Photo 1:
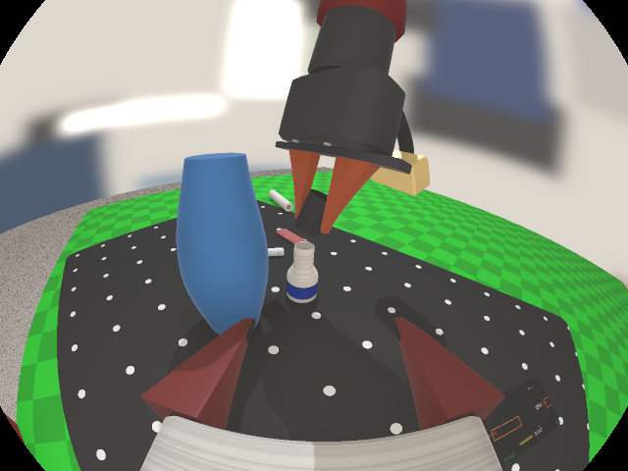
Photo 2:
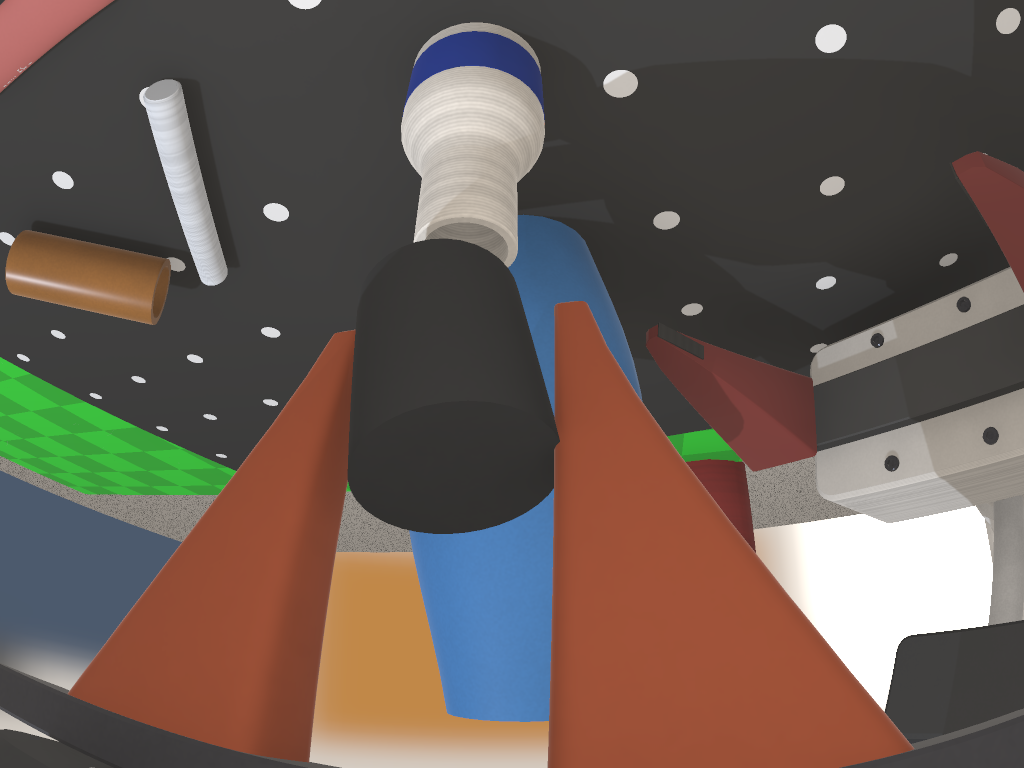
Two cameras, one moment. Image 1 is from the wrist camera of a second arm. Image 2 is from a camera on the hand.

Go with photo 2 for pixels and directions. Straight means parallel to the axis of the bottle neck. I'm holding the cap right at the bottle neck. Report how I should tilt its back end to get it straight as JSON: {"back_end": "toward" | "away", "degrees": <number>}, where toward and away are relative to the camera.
{"back_end": "away", "degrees": 20}
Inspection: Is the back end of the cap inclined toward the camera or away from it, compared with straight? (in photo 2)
The back end is inclined 20° toward the camera.
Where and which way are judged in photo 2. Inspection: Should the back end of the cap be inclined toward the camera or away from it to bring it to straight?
The back end should be inclined 20° away from the camera.
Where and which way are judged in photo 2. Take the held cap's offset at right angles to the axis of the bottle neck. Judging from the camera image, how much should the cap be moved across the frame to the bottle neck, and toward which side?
3.4 mm toward the right
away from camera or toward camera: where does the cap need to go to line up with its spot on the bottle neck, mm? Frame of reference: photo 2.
away from camera, 3.0 mm
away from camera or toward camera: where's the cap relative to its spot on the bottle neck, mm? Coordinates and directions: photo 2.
toward camera, 3.0 mm
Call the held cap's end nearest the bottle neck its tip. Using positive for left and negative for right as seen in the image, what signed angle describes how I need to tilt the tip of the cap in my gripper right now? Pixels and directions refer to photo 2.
-6°
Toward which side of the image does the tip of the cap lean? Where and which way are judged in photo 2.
Left
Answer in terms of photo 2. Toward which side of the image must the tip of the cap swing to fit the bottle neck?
Right
